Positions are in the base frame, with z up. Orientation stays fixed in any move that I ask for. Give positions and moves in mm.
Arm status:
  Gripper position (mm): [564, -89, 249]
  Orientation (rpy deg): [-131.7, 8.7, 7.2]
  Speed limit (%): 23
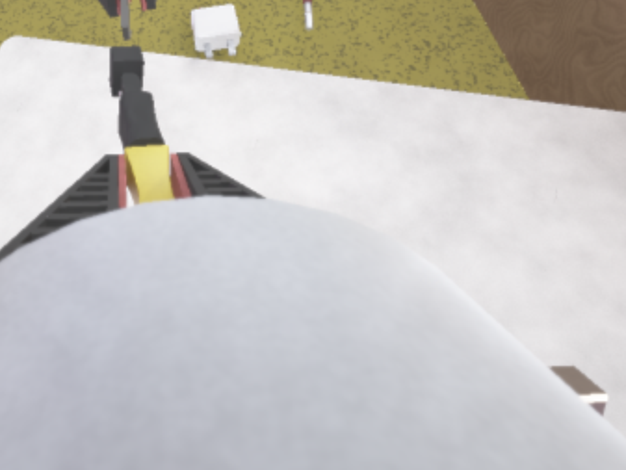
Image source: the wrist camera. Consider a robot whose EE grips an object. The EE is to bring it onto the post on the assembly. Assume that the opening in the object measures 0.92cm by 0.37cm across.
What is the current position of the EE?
[564, -89, 249]
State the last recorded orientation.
[-131.7, 8.7, 7.2]
